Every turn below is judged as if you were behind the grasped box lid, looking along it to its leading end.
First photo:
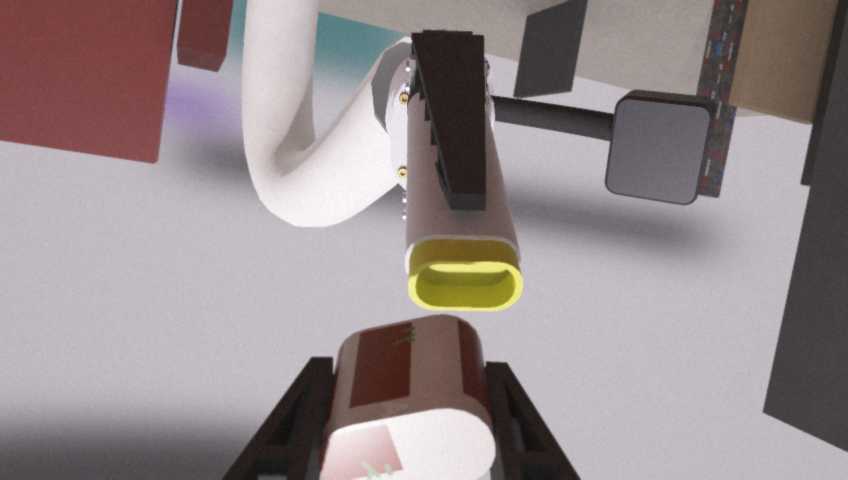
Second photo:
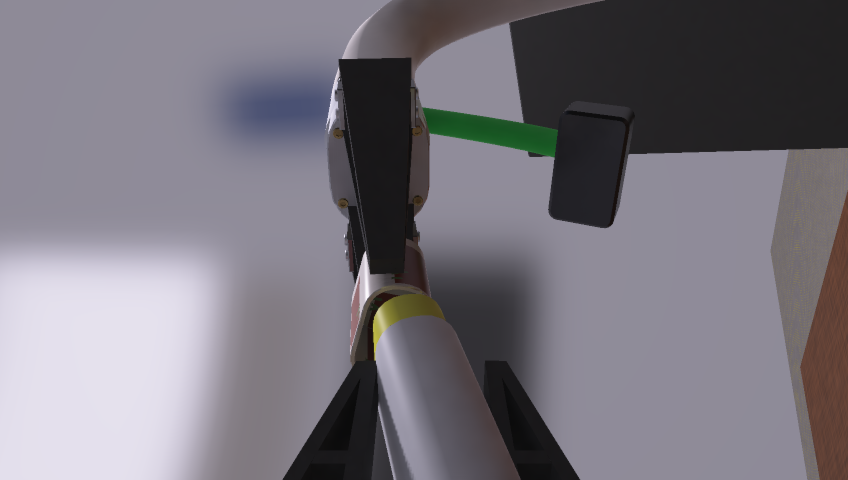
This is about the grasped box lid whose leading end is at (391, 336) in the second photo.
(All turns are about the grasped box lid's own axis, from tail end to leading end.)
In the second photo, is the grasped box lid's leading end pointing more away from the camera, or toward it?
Toward
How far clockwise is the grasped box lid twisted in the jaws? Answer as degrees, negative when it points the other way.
-16.2
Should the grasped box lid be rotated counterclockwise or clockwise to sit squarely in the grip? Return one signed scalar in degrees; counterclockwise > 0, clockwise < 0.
-16.2
